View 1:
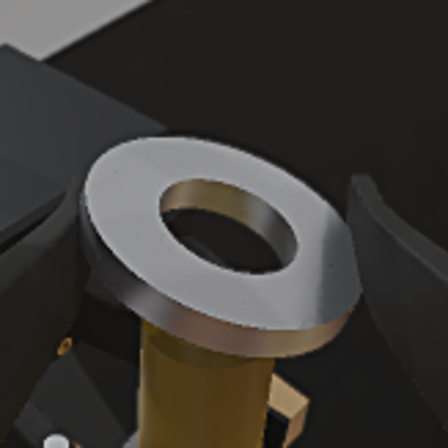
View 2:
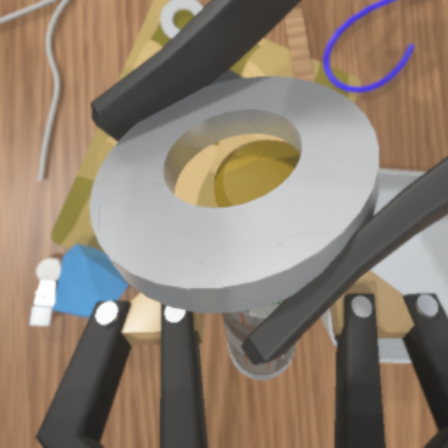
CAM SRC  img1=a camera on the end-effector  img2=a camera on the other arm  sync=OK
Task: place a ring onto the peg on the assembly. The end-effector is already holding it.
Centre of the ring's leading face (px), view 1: x=216, y=253
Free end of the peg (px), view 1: x=211, y=311
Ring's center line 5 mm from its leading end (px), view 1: x=226, y=230
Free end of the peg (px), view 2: x=269, y=177
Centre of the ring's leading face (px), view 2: x=239, y=177
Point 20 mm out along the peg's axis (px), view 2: x=273, y=109
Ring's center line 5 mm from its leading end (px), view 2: x=233, y=156
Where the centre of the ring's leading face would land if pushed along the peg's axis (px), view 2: x=240, y=196
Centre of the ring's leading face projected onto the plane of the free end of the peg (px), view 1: x=213, y=284
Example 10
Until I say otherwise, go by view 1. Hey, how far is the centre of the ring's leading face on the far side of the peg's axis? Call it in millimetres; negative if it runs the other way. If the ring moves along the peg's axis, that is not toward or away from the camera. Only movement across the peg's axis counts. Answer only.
7
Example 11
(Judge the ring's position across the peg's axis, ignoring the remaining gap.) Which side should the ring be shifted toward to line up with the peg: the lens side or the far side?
the lens side
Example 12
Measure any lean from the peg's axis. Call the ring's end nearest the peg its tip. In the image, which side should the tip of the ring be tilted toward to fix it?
Right
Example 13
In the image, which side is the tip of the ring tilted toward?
Left
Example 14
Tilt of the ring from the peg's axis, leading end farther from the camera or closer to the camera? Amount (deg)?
2° closer
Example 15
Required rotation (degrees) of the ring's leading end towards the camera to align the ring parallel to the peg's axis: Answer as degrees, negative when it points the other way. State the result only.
-2
